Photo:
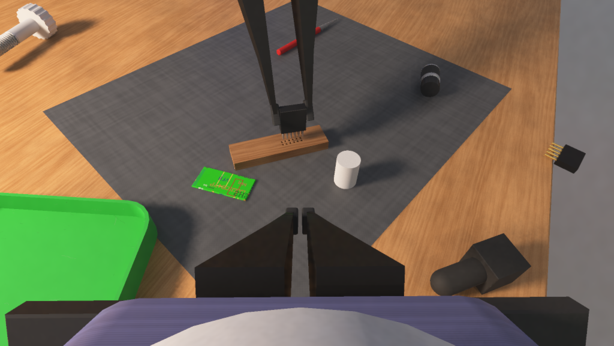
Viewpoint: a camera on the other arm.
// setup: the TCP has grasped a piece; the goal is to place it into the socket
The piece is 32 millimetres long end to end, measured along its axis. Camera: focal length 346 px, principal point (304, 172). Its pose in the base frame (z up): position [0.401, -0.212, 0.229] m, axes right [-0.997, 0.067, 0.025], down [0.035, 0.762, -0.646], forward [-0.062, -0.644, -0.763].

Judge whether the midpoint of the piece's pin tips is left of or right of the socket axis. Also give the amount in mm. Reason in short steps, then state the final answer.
Leading end at (292, 136), socket at (291, 141)
Gap along the axis ≈ 5.6 mm
Pushed straight in, it lands at (292, 140)
Its miss has a component of 0.8 px right
Scale that way ≈ 1.11 px/mm
Offset = 0.8 / 1.11 = 0.7 mm
=> right, 0.7 mm
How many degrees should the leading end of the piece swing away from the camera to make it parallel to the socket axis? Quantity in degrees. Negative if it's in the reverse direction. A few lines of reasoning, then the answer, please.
If it were straight, the piece would be seen about 46° from end-on
It's seen about 46° from end-on
Its tail end leans 46 - 46 = 0°
=> 0
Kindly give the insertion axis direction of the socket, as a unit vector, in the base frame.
[0.00, 0.00, -1.00]
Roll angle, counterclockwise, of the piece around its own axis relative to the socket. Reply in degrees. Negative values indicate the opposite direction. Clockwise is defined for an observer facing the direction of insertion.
-5
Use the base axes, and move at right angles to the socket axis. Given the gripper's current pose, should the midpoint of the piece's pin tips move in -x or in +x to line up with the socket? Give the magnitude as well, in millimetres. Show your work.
Move right ≈ -0.7 mm, along [-1.00, 0.04, 0.00]
Move away from the camera ≈ -0.6 mm, along [-0.04, -1.00, 0.00]
x: -0.7 × -1.0 + -0.6 × -0.04 = 0.7 mm
=> +x, 0.7 mm
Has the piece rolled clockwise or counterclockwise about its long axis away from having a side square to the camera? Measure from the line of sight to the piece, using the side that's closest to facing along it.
counterclockwise
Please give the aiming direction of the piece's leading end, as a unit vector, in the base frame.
[0.00, 0.00, -1.00]
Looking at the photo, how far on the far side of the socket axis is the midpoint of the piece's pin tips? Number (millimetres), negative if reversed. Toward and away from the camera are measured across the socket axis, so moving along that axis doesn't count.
0.6
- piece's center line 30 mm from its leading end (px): (292, 109)
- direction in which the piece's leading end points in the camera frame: [-0.02, 0.65, 0.76]
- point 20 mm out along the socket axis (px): (291, 124)
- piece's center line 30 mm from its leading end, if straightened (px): (292, 109)
